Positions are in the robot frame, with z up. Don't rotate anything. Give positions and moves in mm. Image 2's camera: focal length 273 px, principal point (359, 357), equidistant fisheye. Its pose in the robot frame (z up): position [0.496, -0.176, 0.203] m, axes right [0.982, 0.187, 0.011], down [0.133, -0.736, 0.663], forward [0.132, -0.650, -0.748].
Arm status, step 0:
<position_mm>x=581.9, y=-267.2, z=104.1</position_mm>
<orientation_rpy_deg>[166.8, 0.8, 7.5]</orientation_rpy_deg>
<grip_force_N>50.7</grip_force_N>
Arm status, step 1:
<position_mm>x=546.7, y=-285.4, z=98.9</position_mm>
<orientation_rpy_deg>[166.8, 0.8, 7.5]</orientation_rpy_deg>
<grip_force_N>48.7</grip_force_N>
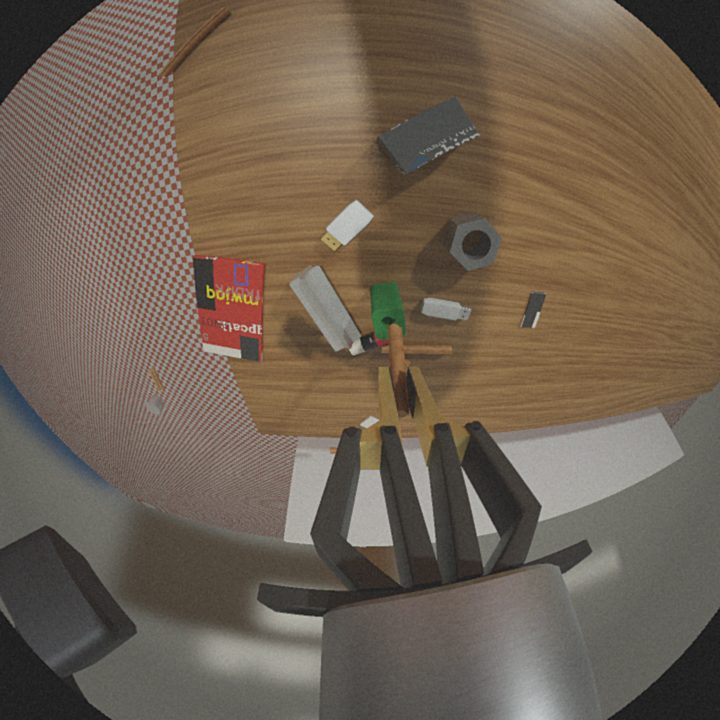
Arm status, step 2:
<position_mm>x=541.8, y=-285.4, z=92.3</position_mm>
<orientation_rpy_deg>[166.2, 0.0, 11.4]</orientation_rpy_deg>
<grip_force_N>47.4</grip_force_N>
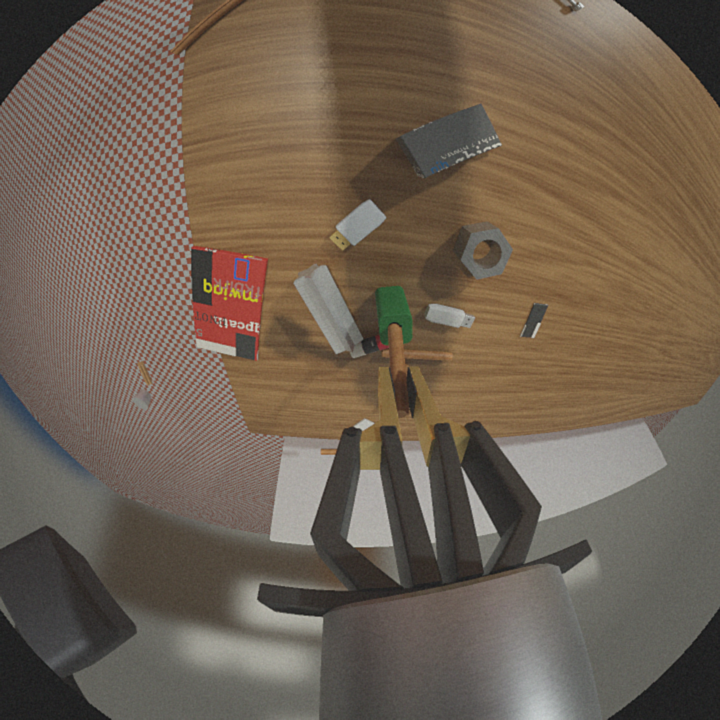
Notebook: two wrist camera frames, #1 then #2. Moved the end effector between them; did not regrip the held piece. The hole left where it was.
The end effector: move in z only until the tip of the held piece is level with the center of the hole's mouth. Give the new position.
x=541.8, y=-285.4, z=91.7

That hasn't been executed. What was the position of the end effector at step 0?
x=581.9, y=-267.2, z=104.1

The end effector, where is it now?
x=541.8, y=-285.4, z=92.3
